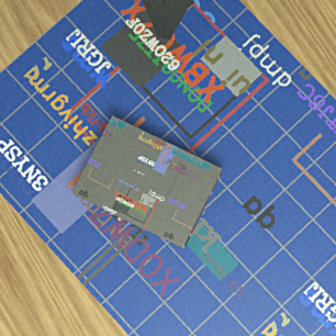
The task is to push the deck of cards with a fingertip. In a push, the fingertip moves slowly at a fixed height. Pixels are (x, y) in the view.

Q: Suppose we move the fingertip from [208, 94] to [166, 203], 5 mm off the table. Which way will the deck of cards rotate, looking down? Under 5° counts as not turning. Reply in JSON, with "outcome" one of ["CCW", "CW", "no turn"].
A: {"outcome": "CW"}
